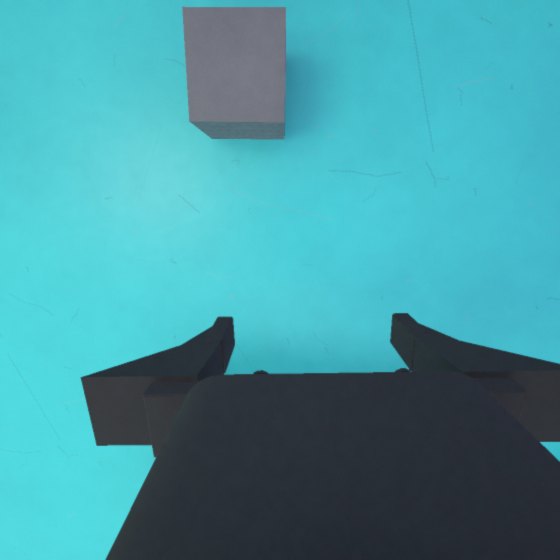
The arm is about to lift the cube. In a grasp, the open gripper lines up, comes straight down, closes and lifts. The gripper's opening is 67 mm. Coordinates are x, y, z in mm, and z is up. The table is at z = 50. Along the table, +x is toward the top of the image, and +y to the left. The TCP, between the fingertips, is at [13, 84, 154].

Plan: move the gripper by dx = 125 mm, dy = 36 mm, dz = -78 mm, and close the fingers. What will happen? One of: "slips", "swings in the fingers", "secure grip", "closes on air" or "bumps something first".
secure grip

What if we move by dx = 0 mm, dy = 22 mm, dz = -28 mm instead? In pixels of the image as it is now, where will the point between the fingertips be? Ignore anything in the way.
[265, 306]

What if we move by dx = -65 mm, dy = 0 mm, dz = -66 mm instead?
[301, 374]

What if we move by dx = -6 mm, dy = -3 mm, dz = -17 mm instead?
[315, 325]

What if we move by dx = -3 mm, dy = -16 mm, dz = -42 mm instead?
[333, 302]
